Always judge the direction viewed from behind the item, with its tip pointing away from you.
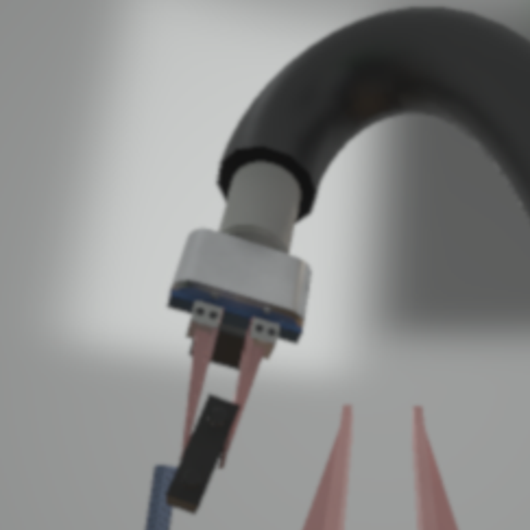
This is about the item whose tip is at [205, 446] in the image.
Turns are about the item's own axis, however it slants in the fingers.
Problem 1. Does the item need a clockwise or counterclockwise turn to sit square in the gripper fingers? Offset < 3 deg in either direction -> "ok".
clockwise
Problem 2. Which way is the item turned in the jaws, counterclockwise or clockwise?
counterclockwise
